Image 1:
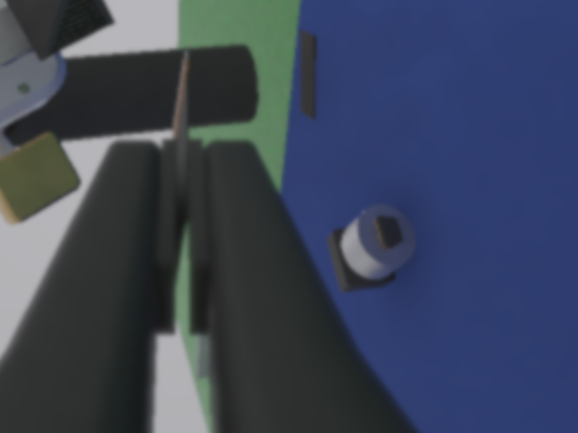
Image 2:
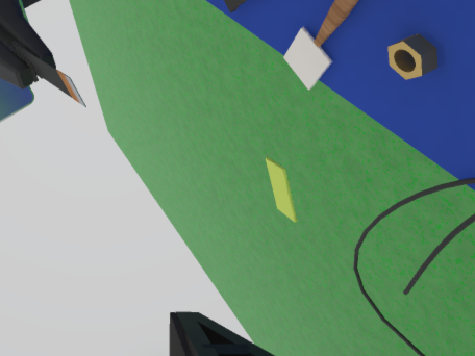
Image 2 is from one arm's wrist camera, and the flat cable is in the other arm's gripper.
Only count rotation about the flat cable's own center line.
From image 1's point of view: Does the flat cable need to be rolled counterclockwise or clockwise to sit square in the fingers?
counterclockwise
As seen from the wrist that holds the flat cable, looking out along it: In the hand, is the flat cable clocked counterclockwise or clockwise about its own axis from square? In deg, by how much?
clockwise, 8 degrees
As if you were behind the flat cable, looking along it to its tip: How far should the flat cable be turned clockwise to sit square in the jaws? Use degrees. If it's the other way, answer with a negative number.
-8
